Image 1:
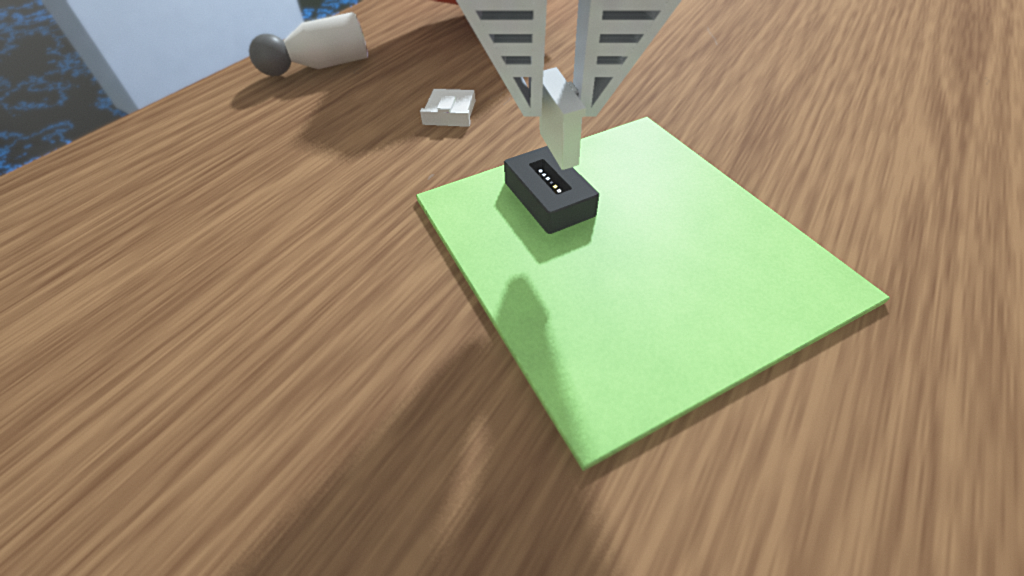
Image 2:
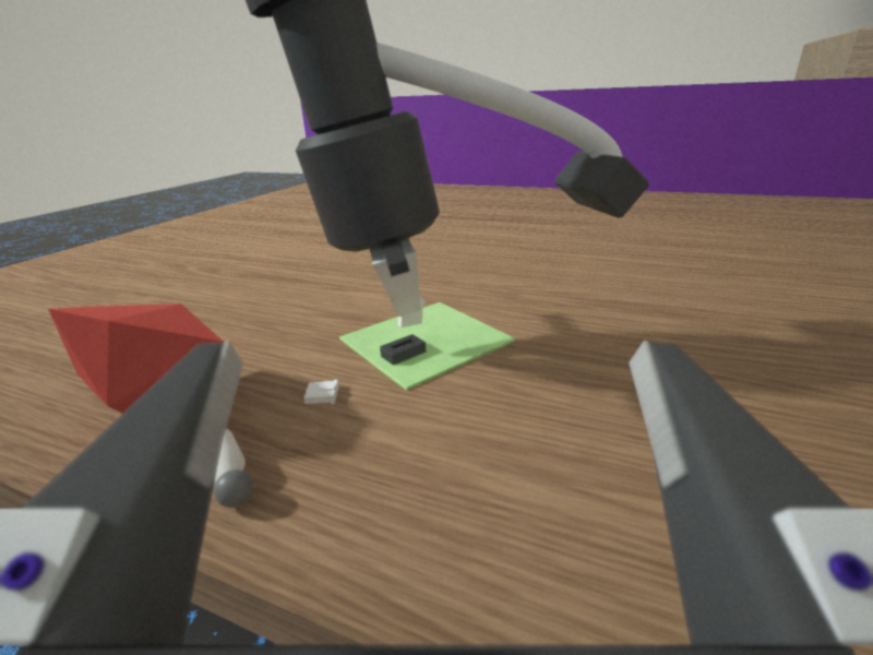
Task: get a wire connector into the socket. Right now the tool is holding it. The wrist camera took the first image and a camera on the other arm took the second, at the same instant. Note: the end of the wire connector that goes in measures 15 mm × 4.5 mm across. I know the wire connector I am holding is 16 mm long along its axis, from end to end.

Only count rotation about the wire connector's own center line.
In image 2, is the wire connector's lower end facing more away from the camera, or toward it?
Away
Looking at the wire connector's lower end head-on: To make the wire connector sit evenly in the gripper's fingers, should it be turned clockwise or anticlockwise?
Anticlockwise
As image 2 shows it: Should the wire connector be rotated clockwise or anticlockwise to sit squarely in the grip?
Clockwise
